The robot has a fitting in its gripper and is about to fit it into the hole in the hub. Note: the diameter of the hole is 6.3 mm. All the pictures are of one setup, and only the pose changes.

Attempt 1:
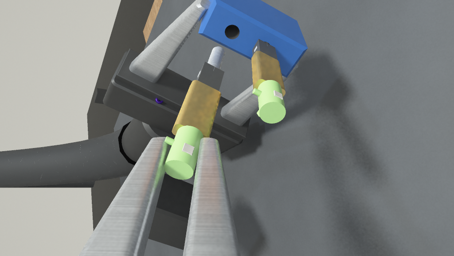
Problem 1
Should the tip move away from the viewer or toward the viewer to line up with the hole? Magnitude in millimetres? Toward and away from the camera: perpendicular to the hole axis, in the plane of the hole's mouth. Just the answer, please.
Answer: Toward, 6.3 mm
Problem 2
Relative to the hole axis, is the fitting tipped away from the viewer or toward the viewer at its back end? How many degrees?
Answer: Away, 6°
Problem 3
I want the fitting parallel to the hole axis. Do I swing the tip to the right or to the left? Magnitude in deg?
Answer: Left, 6°

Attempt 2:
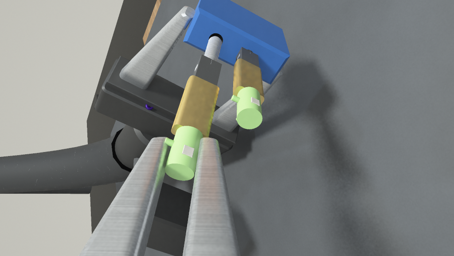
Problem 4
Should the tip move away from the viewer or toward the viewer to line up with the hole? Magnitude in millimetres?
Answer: Away, 2.9 mm
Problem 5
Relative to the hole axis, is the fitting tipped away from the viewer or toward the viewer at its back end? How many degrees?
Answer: Away, 13°
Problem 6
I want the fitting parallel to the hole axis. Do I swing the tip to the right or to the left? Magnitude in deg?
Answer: Left, 4°

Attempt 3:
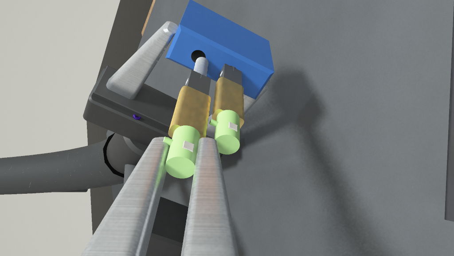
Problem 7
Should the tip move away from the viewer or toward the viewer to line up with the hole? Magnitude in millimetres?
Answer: Toward, 1.7 mm
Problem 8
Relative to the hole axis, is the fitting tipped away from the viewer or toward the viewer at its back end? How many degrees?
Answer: 0°
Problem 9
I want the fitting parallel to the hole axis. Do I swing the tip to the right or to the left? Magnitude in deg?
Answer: 0°

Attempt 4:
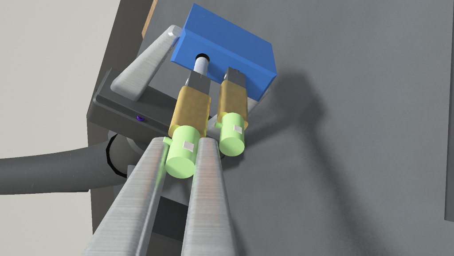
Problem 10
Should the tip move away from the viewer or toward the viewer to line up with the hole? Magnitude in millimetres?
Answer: 0.0 mm
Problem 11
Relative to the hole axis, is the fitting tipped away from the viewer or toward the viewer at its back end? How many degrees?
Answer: 0°
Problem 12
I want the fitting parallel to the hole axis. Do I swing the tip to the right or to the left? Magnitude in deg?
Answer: 0°

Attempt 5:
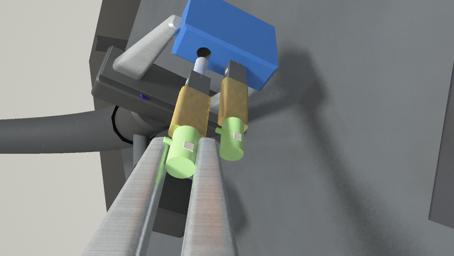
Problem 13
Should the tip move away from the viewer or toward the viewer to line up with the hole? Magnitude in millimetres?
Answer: Toward, 2.1 mm
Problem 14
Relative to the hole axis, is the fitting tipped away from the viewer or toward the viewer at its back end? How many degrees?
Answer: Toward, 10°

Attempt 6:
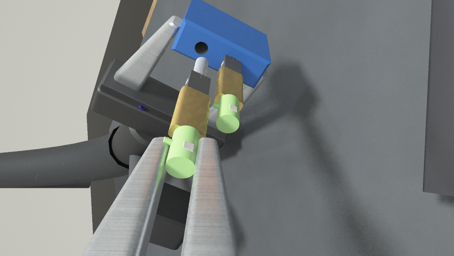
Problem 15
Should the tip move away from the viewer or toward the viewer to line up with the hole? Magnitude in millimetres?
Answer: Away, 0.5 mm
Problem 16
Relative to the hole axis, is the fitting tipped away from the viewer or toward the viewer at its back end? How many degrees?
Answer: 0°
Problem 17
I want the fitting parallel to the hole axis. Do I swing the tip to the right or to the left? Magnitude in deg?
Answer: 0°
